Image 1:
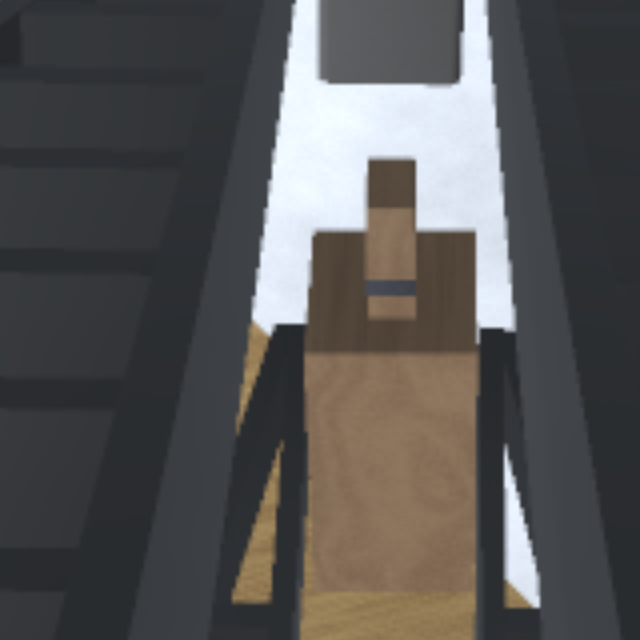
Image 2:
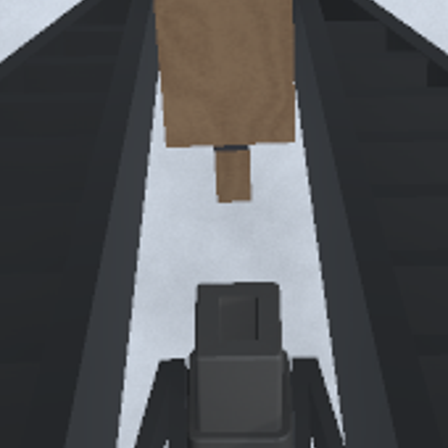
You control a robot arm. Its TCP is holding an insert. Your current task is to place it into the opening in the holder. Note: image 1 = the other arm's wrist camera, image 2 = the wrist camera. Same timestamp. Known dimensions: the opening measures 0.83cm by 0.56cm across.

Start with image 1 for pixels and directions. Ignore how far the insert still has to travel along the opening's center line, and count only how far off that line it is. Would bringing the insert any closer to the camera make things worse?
No
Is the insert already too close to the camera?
No
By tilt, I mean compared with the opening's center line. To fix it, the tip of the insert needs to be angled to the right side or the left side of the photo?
It needs to be angled to the right side.
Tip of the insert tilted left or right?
Left
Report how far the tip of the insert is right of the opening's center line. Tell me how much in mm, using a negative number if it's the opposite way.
0.4
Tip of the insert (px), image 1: (390, 183)
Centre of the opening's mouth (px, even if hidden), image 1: (390, 33)
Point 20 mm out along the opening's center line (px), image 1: (386, 209)
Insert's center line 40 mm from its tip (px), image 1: (395, 481)
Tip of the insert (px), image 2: (234, 185)
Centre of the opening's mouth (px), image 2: (238, 318)
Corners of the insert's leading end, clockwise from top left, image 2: (217, 168), (250, 167), (251, 202), (217, 203)
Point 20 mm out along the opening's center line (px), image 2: (237, 207)
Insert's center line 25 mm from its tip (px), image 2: (226, 29)
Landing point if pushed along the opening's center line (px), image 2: (235, 297)
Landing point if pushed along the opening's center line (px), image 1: (395, 5)
